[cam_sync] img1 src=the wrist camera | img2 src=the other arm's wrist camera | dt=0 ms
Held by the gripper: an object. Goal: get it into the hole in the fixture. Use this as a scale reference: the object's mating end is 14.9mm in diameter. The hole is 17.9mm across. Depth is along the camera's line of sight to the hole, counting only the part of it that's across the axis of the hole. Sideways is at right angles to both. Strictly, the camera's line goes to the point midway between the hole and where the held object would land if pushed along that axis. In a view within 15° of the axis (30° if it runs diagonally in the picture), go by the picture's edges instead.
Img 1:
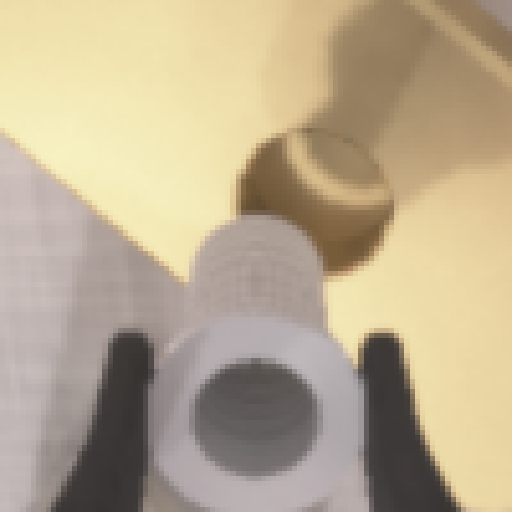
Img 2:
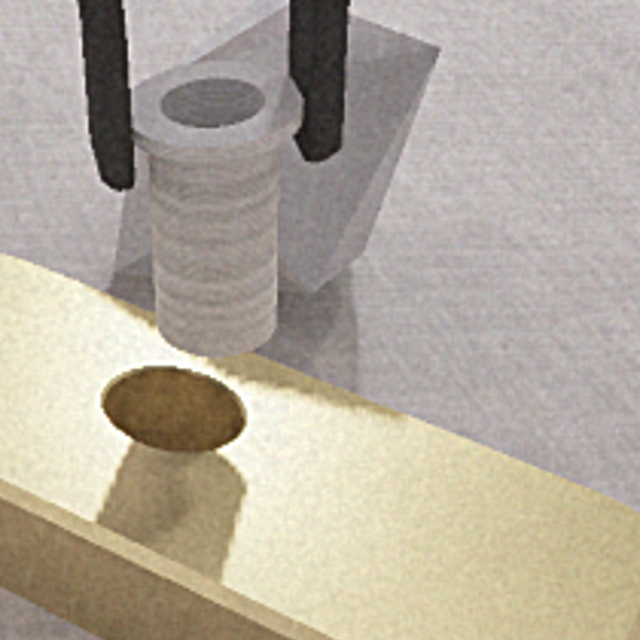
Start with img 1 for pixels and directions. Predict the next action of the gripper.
Swing the object's back end 10° left and 6° farther from the camera, pivoting on its tip. Shift the object 2.8 mm right and 6.2 mm closer to the camera. Then push it straight in.
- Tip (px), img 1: [255, 278]
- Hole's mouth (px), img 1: [312, 206]
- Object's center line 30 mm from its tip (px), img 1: [255, 416]
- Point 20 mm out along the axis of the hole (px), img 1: [282, 282]
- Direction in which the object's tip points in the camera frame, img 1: [0.00, -0.22, 0.97]
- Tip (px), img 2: [216, 321]
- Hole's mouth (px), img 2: [174, 407]
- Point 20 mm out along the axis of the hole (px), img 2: [199, 271]
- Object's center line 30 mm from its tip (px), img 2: [212, 106]
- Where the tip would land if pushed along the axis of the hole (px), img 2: [203, 385]
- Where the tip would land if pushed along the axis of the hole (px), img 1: [272, 241]

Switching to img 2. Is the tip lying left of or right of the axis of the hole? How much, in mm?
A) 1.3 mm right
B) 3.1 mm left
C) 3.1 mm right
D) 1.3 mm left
C

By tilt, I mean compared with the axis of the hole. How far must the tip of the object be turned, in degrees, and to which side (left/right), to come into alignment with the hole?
10 degrees, left

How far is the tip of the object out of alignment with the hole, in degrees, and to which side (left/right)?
10 degrees, right
